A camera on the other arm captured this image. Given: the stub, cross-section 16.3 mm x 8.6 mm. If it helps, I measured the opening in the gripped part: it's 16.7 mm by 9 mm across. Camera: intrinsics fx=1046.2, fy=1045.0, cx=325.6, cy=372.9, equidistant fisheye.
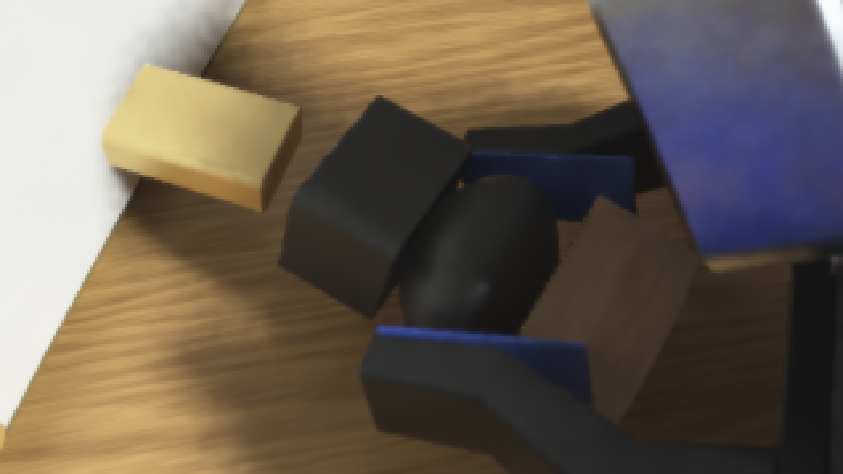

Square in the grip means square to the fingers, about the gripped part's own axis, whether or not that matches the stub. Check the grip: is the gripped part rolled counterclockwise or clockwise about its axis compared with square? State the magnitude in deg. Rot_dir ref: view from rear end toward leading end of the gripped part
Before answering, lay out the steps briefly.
Across its leading end, its midline runs from (283, 234) to (369, 129)
Square in the fingers, that would run from (284, 227) to (367, 136)
So it's rolled about 7° counterclockwise
Answer: counterclockwise, 7°
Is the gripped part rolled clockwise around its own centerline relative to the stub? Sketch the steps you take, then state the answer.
Across its leading end, its midline runs from (283, 234) to (369, 129)
Matched to the stub, that would run from (282, 240) to (371, 122)
So it's rolled about 8° clockwise
Answer: yes
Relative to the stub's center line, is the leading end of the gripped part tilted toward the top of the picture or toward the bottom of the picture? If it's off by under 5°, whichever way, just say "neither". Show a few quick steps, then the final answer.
Leading end at (328, 179)
50 mm back along its center line: (621, 350)
If it were straight, that would be at (649, 286)
The difference has a component of 69.4 px toward the bottom of the picture
At about 6.86 px/mm, that's 69.4 / 6.86 = 10.1 mm
Its rear end leans asin(10.1 / 50) = 12° that way, so its leading end points toward the top of the picture
Answer: up
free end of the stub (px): (282, 159)
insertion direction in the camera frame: [-0.93, -0.33, 0.15]
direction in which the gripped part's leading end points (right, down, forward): [-0.85, -0.51, 0.13]
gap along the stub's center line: 7.4 mm
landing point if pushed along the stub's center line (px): (282, 164)
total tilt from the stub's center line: 12°
